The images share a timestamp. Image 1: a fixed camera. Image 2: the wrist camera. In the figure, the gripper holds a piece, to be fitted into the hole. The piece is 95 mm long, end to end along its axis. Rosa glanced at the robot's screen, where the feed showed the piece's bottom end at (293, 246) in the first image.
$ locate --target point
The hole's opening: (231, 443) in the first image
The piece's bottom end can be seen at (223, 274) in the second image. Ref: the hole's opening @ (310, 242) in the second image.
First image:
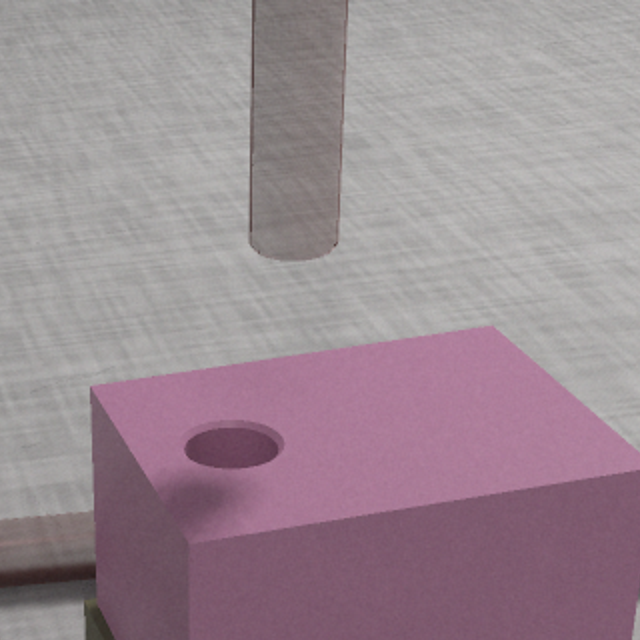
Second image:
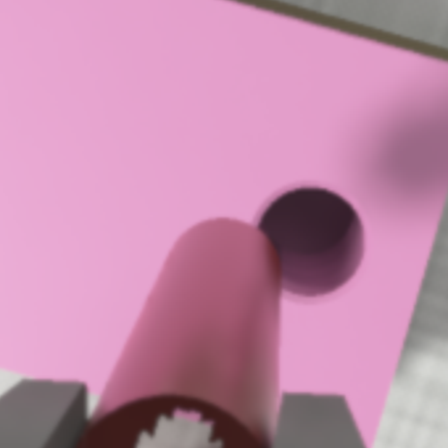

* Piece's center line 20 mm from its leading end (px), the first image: (296, 130)
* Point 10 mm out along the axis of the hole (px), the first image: (231, 392)
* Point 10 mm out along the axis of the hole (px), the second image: (311, 252)
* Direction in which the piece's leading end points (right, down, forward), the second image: [-0.01, -0.15, 0.99]
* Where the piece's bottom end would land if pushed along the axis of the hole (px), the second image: (232, 236)
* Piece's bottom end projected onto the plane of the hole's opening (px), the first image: (288, 428)
